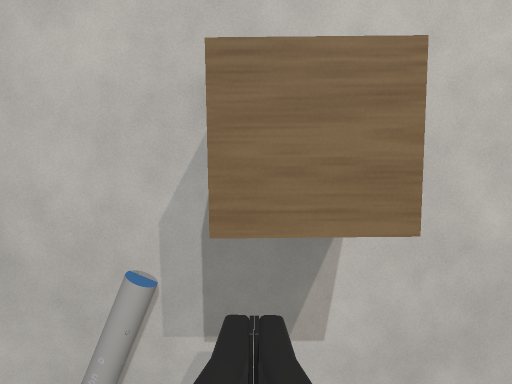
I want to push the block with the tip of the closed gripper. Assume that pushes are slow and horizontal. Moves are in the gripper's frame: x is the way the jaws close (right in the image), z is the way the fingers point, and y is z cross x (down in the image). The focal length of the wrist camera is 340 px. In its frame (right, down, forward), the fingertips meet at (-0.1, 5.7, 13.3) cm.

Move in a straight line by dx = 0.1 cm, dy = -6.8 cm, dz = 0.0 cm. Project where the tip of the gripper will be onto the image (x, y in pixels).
(258, 165)

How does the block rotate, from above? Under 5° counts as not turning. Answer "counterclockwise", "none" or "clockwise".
clockwise
